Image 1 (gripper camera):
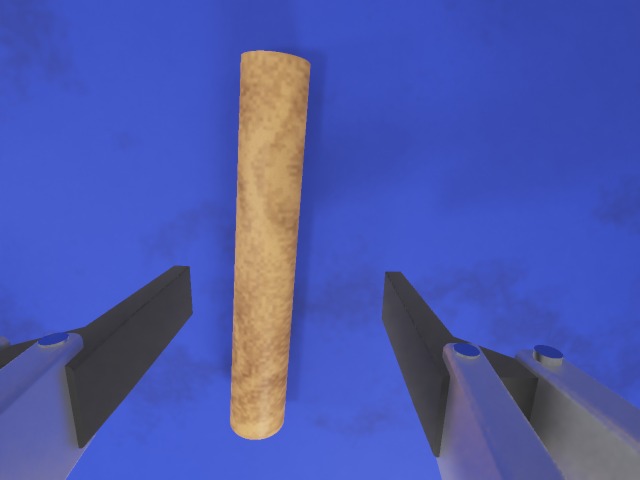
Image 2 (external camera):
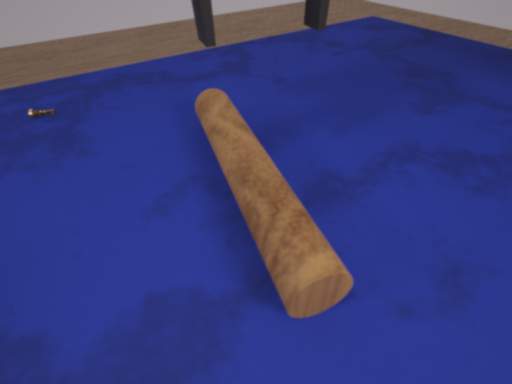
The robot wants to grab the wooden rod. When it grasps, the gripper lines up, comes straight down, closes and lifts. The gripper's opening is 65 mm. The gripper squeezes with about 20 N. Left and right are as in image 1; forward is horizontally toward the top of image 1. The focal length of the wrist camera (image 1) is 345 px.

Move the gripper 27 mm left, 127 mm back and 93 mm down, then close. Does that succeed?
Yes.

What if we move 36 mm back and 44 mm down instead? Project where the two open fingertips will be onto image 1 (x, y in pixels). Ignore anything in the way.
(230, 324) and (364, 328)

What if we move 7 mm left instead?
(171, 290) and (363, 295)

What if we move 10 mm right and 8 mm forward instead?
(218, 266) and (413, 272)

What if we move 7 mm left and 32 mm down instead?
(201, 262) and (353, 266)

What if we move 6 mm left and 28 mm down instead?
(201, 264) and (357, 268)

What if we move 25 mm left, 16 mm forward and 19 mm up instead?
(68, 262) and (305, 269)

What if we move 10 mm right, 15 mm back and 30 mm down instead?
(243, 295) and (393, 299)
